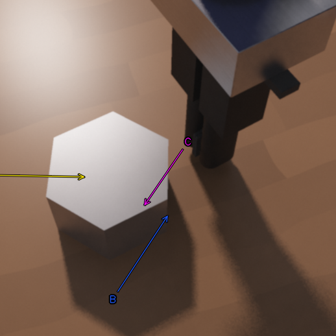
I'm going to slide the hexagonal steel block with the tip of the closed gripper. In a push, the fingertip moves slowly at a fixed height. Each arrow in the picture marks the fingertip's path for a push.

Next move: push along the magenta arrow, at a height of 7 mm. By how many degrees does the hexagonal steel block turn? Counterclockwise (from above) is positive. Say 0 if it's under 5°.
-32

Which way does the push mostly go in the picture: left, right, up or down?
down

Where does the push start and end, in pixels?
From (182, 149) to (144, 204)
